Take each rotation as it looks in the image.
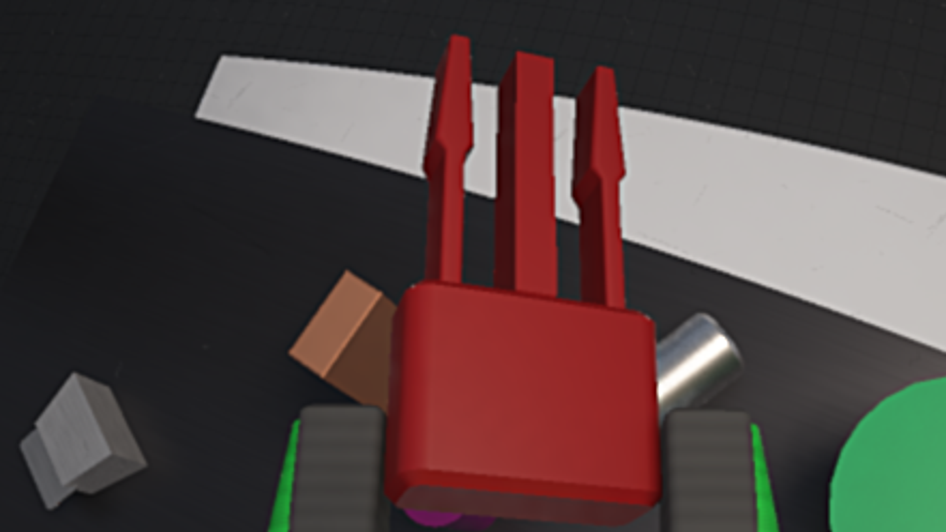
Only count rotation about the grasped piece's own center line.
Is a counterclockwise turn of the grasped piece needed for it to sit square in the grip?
yes
